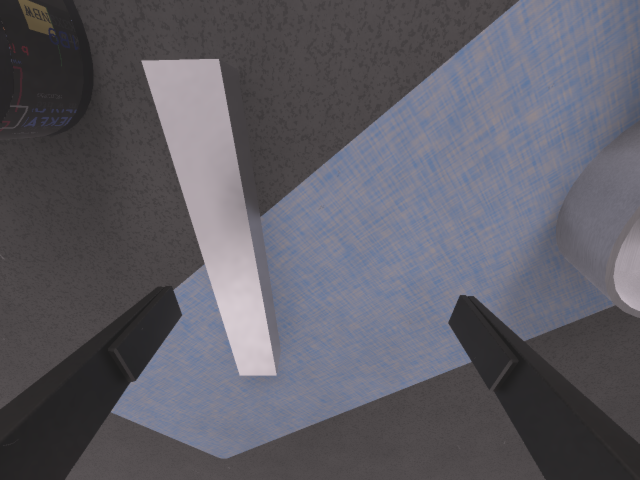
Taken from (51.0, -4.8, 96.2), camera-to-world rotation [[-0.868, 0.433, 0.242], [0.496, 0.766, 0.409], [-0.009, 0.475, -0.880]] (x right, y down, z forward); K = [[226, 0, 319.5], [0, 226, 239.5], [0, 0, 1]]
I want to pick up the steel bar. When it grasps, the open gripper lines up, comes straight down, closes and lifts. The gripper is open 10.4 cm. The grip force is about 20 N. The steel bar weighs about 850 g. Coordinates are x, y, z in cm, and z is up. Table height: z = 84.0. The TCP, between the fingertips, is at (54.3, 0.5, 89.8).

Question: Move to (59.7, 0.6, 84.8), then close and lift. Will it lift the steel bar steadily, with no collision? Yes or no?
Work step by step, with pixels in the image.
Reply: Open fingertips: (163, 277) and (327, 282)
Their height above the table: 0.8 cm
Way in: clear.
The fingers overlap it by 1.2 cm from their tips.
Width at the pads: 2.8 cm
Once gripped, the pads press on it head-on.
Weight: about 850 g
Center of mass: (239, 263), 1.4 cm horizontally from the middle of where it's gripped
The pads can hold that.
Answer: Yes
